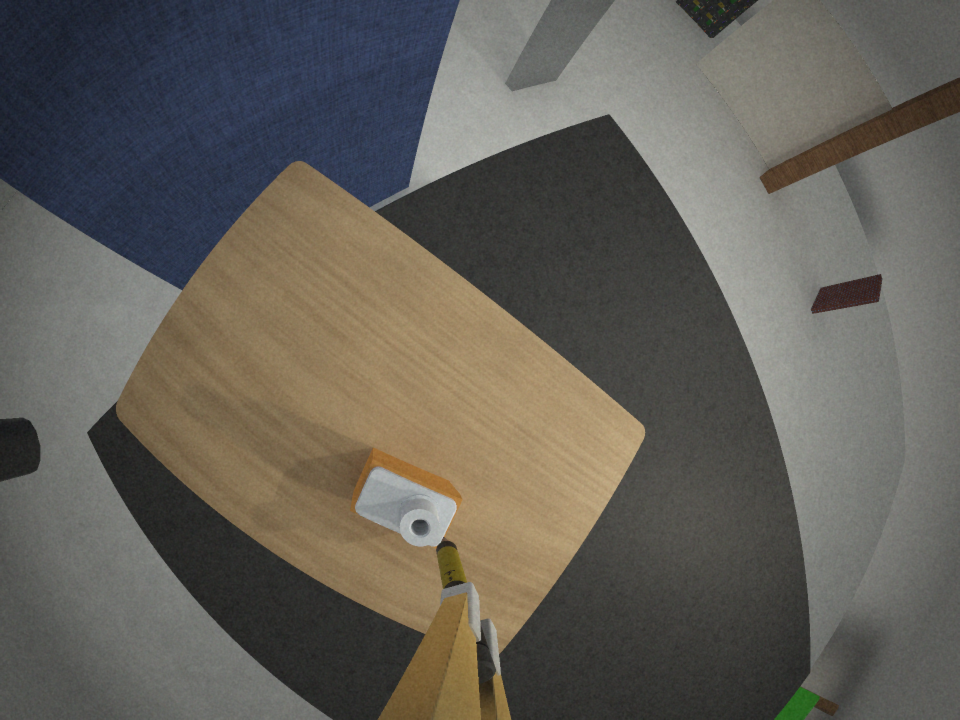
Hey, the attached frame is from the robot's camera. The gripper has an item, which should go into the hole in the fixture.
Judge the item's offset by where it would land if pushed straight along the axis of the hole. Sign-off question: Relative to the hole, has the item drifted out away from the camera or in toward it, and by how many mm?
In toward the camera, 3.2 mm
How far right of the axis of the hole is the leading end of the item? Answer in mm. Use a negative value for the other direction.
11.5
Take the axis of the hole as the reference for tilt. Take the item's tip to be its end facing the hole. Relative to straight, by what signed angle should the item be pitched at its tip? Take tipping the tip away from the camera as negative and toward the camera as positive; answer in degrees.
-5°
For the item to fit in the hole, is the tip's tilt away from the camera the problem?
No
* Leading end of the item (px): (443, 537)
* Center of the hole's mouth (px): (419, 528)
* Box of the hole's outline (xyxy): [411, 519, 428, 536]
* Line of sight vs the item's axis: 25 degrees
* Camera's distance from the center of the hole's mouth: 21.1 cm
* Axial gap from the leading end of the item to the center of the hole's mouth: 28.1 mm
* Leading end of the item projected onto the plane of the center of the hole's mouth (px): (440, 521)
